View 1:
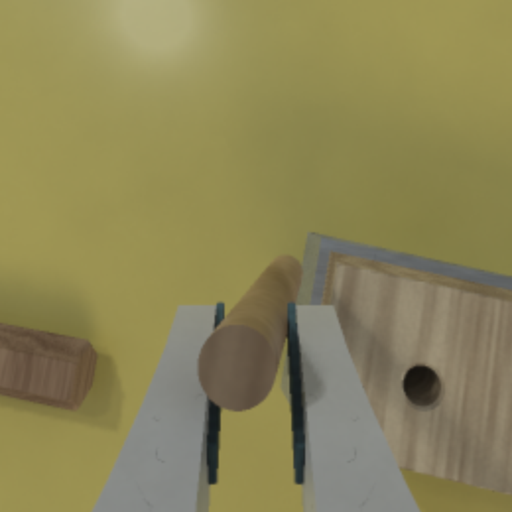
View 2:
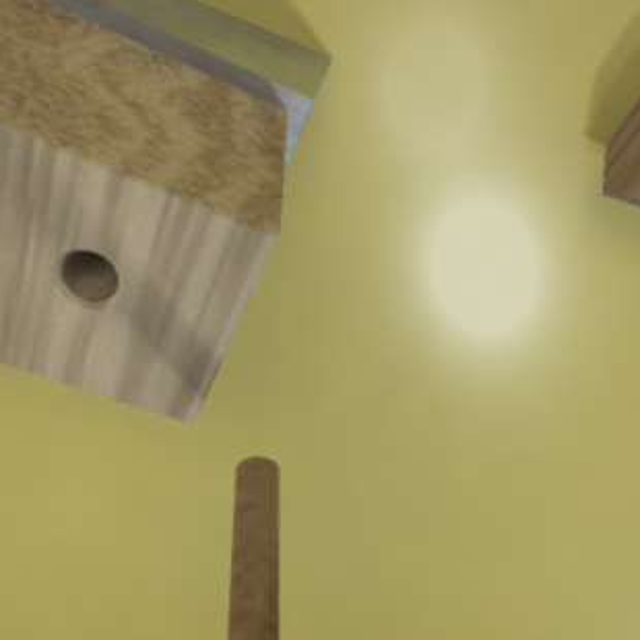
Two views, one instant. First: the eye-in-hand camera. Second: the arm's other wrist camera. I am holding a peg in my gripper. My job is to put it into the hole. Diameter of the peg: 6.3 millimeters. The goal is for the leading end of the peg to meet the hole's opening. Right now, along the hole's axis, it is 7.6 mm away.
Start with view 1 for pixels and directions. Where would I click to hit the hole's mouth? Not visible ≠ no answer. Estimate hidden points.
(422, 386)
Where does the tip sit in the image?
(285, 273)
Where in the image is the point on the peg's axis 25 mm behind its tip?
(276, 290)
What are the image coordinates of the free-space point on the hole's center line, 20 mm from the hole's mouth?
(445, 421)
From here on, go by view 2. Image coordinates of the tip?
(257, 471)
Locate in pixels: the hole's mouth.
(88, 280)
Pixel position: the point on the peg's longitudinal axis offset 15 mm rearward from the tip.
(255, 560)
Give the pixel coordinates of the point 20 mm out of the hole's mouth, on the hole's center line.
(53, 396)
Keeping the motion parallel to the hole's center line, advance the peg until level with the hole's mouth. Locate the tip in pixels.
(260, 432)
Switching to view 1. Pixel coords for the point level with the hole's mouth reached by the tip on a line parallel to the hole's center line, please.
(286, 268)
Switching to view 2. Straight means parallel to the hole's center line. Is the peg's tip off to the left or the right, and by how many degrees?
The left, 2°
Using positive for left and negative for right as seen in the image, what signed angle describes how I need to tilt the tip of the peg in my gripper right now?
-2°
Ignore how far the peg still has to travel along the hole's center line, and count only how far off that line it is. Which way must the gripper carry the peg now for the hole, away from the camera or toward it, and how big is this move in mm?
Toward the camera, 19 mm.
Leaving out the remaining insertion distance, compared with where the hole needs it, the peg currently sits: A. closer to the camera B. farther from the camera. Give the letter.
B
